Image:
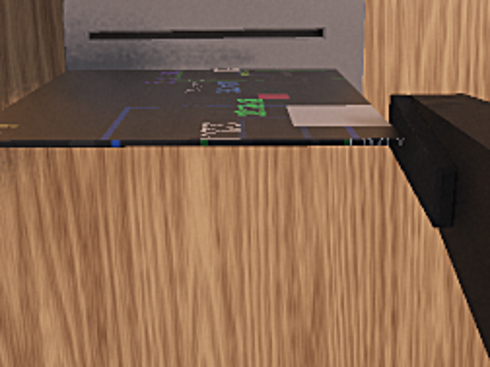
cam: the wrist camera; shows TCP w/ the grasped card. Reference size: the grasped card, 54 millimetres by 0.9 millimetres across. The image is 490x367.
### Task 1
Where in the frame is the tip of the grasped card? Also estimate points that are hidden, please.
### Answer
(201, 71)
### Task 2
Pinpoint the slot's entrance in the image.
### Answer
(206, 35)
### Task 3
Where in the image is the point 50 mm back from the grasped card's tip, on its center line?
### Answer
(190, 103)
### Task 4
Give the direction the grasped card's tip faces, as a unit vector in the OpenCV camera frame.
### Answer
[0.01, -0.14, 0.99]
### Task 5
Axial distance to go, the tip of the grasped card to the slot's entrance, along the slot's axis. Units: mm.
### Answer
Unclear when looking along the axis: probably 29 to 54 mm. A look from the side would help.
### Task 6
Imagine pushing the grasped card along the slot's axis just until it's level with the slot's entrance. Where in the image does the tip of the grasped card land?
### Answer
(199, 33)
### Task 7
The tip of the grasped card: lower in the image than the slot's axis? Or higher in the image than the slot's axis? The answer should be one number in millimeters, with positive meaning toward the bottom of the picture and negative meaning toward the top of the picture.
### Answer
-0.4
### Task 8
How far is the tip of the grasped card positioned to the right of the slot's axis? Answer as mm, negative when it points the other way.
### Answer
-1.6
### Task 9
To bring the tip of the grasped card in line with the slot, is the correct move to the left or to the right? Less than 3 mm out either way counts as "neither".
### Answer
neither
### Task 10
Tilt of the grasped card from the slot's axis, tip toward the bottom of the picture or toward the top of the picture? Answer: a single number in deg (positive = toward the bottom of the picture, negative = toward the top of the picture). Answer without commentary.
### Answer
9
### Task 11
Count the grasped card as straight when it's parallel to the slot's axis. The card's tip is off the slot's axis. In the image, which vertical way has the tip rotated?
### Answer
Down
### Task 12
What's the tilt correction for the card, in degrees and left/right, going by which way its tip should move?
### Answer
3° left
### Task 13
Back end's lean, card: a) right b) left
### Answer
b
